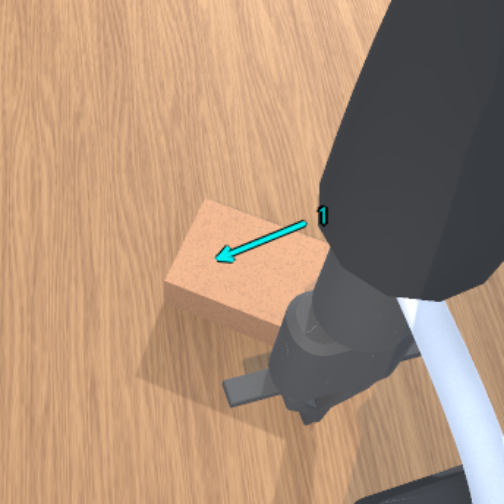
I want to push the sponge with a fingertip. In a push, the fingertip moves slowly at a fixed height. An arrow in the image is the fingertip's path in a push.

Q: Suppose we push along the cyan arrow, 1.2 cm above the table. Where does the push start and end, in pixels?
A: From (303, 223) to (218, 258)

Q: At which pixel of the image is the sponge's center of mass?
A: (259, 278)

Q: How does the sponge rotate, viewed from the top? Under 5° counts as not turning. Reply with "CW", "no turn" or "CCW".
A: CCW
